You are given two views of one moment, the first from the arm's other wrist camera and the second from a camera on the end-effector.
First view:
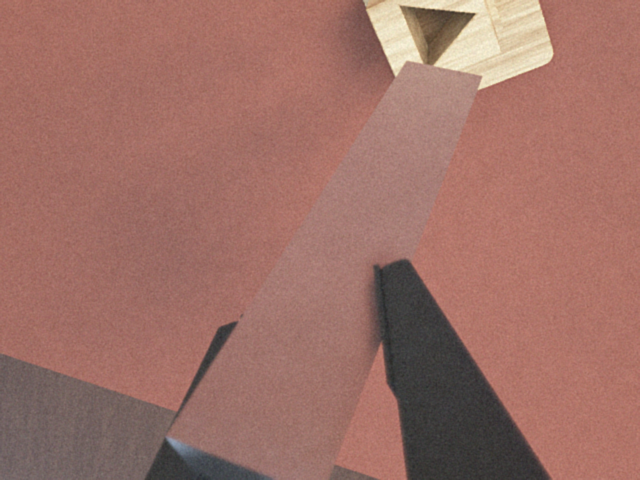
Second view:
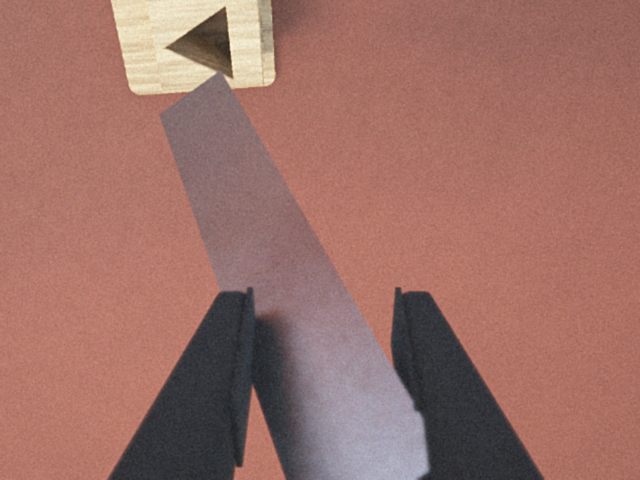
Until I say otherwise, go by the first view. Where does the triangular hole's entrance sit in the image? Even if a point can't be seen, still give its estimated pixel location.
(433, 32)
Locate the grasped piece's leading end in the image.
(440, 88)
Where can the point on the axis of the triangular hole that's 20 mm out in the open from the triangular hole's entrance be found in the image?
(433, 58)
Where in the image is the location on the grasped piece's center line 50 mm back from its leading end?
(374, 221)
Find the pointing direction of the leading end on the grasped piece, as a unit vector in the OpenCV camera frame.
[0.35, -0.59, 0.73]
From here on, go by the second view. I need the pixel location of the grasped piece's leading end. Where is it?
(202, 108)
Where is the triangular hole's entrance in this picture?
(208, 45)
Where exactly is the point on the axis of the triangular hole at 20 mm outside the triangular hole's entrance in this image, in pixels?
(208, 72)
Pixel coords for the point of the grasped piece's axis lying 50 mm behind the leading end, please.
(267, 245)
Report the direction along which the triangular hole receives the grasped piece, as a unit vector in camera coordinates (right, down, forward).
[-0.15, -0.59, 0.80]
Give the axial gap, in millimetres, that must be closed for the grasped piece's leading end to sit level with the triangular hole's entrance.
40.3 mm
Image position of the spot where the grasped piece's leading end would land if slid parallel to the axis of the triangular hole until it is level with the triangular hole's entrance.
(202, 46)
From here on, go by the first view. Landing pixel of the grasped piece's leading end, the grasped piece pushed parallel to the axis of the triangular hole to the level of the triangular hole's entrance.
(439, 29)
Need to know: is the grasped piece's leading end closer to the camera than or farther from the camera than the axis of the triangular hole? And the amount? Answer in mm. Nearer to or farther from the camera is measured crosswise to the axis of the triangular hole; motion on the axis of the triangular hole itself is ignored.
closer, 0.6 mm
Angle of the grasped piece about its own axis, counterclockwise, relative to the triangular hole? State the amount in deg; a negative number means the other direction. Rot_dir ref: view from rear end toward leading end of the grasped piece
-1
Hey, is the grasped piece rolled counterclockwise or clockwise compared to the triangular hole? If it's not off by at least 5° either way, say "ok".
ok
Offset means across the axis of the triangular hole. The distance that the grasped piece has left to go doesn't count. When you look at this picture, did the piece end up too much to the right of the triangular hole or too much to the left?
right
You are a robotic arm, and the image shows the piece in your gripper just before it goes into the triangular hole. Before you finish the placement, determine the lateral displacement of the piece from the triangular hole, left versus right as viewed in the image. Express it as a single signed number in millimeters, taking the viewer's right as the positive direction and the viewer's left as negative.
+1.4 mm
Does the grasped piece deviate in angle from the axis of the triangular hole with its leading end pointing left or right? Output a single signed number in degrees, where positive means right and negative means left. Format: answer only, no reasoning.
12
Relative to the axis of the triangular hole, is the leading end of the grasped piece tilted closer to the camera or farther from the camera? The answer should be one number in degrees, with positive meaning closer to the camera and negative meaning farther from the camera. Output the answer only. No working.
1
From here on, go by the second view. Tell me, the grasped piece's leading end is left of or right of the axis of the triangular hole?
left
